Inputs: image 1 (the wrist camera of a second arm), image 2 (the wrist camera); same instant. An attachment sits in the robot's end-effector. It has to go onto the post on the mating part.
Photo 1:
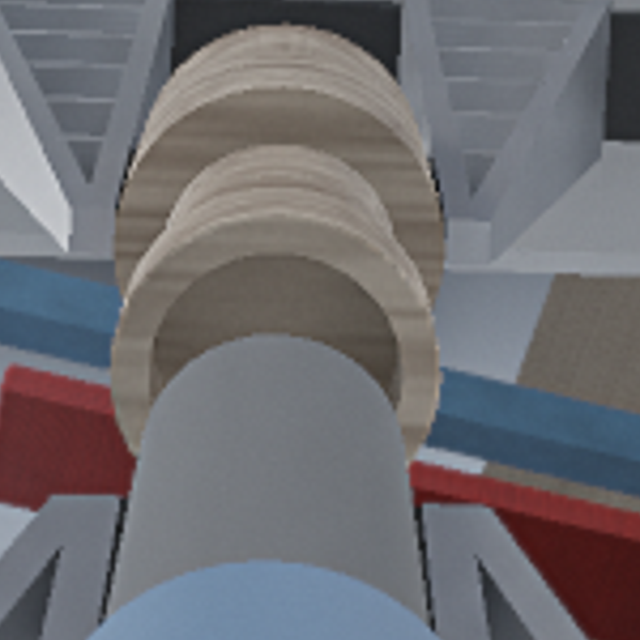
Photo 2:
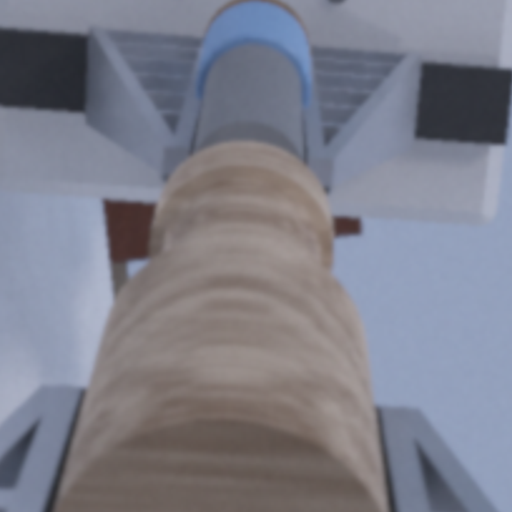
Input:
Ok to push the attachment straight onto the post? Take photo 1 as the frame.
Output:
Yes. It's lined up and straight, so slide it straight on.
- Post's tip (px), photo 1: (273, 462)
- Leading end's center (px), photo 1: (275, 376)
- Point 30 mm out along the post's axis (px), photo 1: (277, 336)
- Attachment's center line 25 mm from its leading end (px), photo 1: (278, 290)
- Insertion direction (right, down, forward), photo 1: [0.05, 0.25, -0.97]
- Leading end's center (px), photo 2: (244, 224)
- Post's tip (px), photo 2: (247, 175)
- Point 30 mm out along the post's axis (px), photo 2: (241, 256)
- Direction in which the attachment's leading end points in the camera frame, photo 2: [-0.03, -0.41, 0.91]
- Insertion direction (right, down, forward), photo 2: [-0.03, -0.41, 0.91]
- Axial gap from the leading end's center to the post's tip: 19.2 mm
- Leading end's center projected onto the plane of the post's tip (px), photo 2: (247, 175)
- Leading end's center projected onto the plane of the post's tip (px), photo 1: (273, 462)
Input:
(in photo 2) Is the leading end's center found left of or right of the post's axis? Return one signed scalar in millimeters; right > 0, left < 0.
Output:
0.0
